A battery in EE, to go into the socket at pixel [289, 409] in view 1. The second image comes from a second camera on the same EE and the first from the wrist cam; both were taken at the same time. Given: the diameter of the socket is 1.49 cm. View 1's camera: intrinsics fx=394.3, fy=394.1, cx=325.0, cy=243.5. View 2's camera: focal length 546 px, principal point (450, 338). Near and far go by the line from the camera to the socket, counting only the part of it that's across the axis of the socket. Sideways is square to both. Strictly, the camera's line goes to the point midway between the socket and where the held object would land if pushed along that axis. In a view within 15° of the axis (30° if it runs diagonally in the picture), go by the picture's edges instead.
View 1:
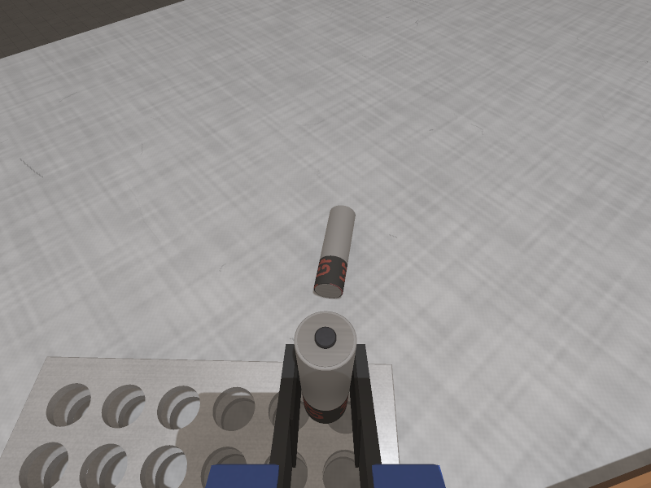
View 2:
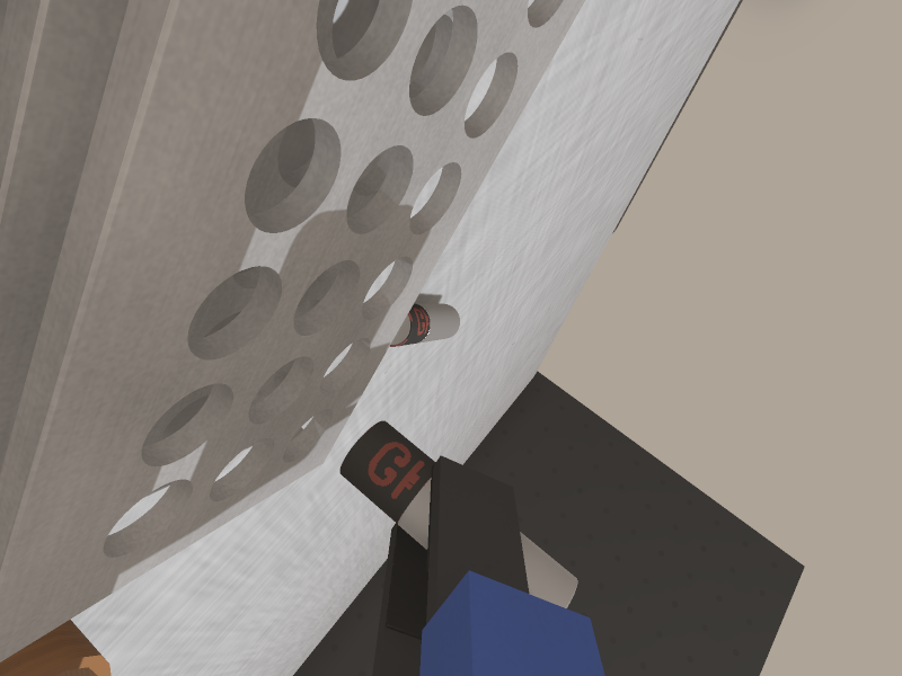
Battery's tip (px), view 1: (325, 400)
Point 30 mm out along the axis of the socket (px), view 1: (281, 382)
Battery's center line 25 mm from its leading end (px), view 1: (325, 375)
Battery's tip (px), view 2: (362, 446)
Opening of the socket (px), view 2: (346, 366)
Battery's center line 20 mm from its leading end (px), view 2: (435, 508)
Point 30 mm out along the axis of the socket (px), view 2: (458, 457)
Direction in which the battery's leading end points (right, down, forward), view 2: [-0.78, -0.58, 0.23]
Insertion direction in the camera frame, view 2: [-0.78, -0.58, 0.23]
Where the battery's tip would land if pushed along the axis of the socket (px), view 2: (321, 412)
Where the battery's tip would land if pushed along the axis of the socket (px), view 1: (325, 410)
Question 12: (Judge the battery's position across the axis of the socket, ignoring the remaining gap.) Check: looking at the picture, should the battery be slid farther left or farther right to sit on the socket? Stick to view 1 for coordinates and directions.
Farther left
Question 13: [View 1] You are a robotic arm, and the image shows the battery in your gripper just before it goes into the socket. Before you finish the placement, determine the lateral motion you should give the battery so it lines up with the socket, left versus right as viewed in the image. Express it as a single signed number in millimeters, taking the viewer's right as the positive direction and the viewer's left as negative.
-12.7 mm
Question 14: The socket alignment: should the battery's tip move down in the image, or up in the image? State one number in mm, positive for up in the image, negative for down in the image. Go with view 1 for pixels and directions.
0.2
